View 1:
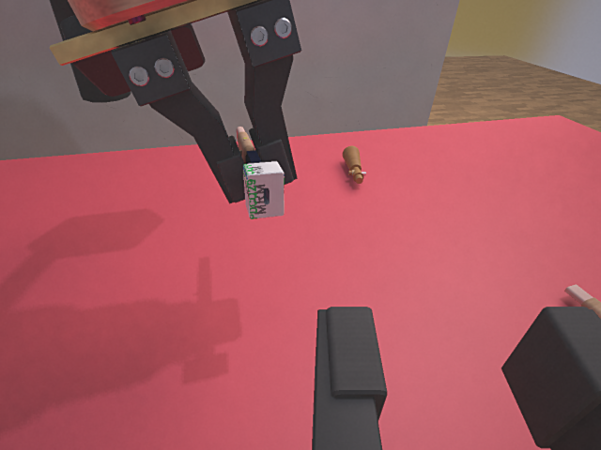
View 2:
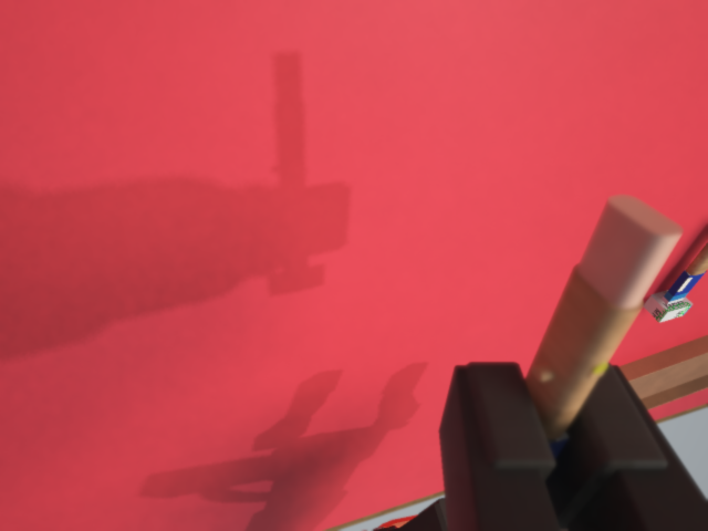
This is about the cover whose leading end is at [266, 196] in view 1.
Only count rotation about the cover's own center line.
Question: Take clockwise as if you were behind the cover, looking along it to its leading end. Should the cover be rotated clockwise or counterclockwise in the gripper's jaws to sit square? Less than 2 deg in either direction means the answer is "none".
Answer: Clockwise
